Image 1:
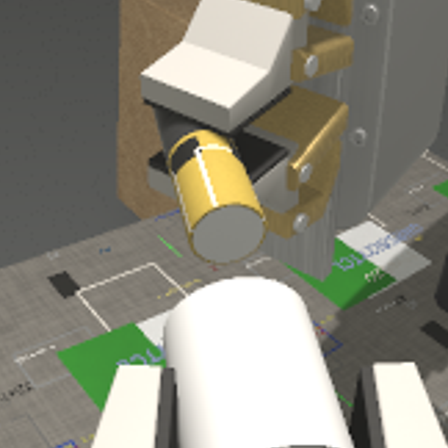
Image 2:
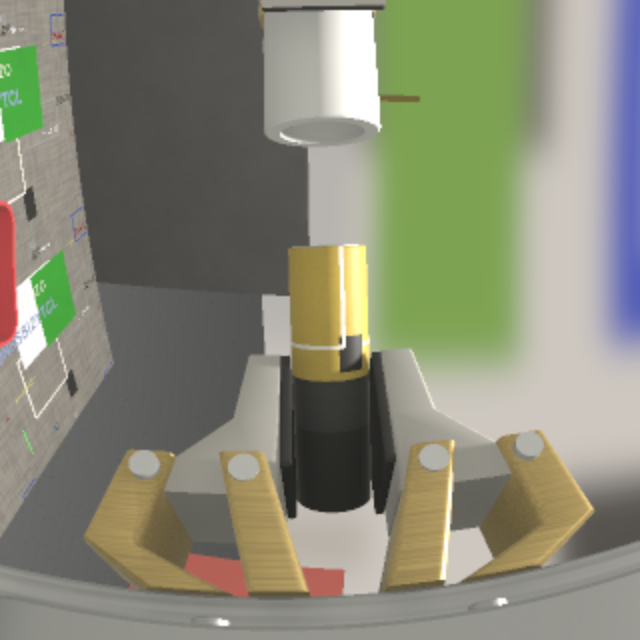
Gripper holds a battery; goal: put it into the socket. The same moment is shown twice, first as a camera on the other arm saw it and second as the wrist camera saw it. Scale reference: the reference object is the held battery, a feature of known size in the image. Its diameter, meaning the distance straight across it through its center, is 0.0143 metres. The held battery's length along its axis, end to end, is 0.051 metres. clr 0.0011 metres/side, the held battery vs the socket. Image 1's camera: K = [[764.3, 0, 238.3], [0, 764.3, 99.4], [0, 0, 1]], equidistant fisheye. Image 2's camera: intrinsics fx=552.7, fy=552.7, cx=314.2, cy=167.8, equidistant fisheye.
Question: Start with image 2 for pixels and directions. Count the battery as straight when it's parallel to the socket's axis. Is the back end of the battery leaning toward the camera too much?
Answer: No

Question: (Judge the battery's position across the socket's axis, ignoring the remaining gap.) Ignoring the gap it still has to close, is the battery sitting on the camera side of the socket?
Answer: Yes
